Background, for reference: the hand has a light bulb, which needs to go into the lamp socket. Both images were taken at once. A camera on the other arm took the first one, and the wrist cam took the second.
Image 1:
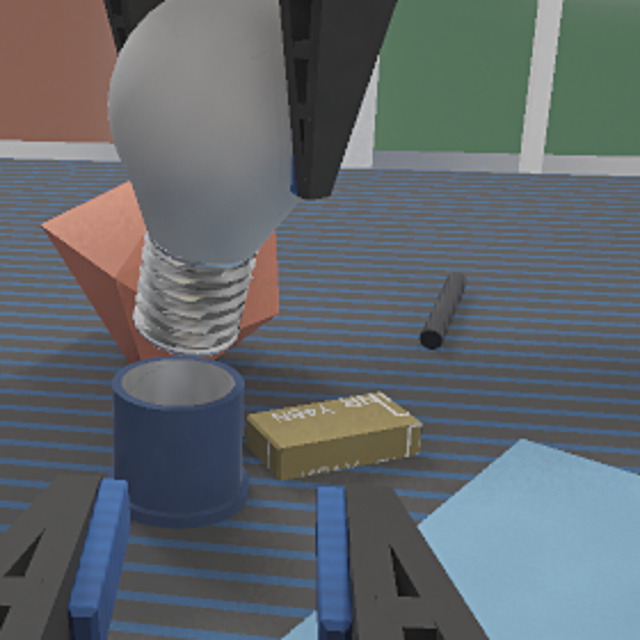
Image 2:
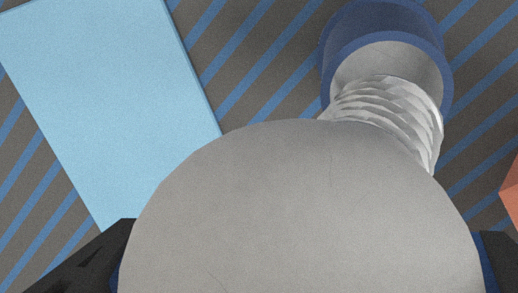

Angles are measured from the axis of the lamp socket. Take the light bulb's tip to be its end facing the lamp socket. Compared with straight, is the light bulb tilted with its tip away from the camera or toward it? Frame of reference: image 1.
It's tilted with its tip away from the camera.
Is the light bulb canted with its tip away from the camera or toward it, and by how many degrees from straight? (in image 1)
Tip away from the camera, 13°
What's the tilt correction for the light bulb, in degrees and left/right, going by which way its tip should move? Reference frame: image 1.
9° right
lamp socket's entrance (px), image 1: [177, 381]
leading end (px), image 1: [185, 326]
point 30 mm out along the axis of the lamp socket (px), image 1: [178, 264]
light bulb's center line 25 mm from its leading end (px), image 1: [202, 236]
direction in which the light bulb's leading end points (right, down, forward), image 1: [-0.13, 0.81, 0.57]
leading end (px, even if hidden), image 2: [384, 125]
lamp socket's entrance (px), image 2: [385, 94]
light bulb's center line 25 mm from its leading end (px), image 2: [355, 181]
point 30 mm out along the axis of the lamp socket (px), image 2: [395, 154]
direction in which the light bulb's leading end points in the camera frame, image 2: [0.40, -0.45, 0.80]
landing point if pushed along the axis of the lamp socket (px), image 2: [380, 99]
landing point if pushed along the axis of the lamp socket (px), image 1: [185, 382]
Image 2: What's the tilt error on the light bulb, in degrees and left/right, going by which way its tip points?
16° right
